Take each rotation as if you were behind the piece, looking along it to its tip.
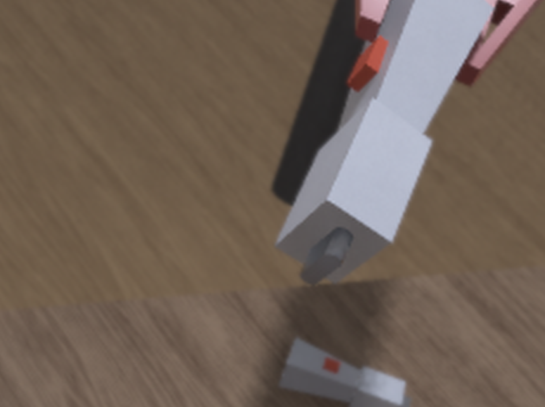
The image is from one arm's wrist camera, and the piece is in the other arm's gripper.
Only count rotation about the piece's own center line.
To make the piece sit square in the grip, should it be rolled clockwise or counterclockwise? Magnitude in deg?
clockwise, 17°
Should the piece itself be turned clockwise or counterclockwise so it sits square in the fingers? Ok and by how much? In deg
clockwise, 17°
